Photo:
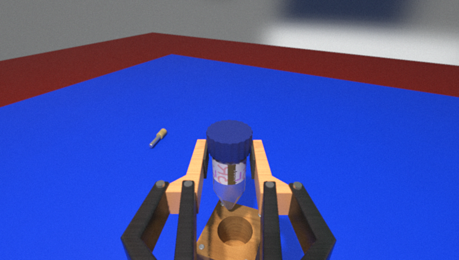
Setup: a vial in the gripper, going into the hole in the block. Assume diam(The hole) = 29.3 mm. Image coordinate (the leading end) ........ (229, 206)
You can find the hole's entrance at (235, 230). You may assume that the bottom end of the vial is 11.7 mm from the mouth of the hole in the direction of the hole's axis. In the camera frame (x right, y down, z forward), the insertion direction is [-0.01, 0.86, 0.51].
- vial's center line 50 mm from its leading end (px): (229, 159)
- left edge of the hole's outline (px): (217, 229)
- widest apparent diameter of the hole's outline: 36 px
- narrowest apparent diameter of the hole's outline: 31 px
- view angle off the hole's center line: 37 deg
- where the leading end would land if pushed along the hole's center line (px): (229, 216)
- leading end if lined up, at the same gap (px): (235, 220)
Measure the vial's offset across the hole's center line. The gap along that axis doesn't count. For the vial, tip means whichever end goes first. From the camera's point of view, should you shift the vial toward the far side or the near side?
The near side
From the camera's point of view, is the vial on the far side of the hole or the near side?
The far side
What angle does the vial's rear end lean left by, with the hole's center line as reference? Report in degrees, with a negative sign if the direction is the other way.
0
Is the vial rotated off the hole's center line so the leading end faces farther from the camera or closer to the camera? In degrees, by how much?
farther, 1 deg
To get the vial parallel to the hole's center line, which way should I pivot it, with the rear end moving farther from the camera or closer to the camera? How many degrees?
farther, 1 deg
